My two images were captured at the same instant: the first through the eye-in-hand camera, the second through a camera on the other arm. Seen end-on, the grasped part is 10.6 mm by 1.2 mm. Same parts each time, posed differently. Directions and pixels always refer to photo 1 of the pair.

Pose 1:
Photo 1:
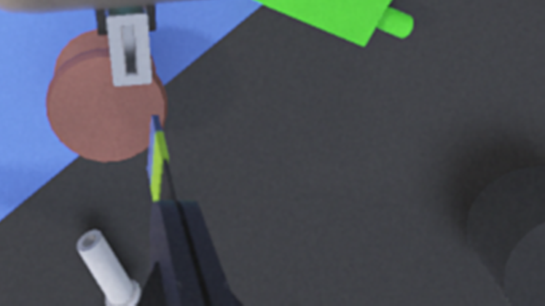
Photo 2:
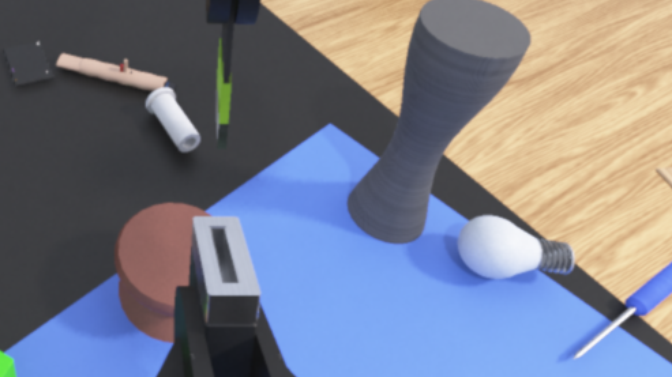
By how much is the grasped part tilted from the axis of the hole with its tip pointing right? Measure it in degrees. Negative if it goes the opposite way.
-3
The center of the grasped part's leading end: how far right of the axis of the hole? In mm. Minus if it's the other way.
1.9
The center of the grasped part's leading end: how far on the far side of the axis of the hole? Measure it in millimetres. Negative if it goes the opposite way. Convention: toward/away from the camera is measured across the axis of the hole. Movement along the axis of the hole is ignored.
0.8
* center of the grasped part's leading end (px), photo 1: [153, 142]

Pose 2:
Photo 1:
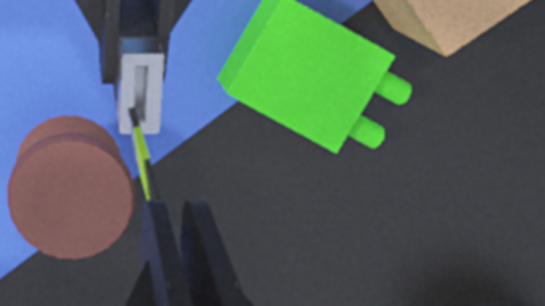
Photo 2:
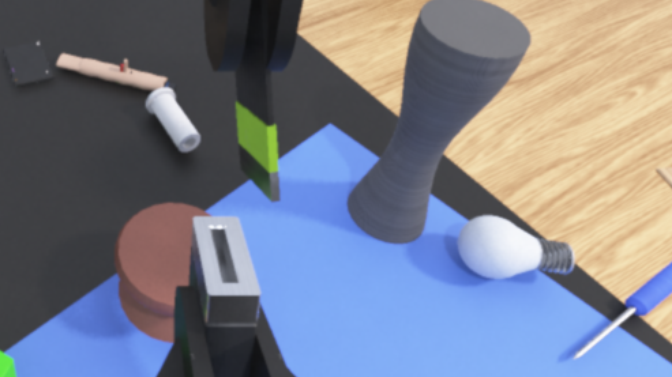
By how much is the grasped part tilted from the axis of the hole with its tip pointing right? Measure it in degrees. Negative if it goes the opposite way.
-5
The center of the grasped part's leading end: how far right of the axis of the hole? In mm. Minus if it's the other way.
-2.3
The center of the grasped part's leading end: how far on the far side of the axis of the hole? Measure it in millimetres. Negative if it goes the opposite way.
-3.8
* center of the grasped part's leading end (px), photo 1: [134, 130]
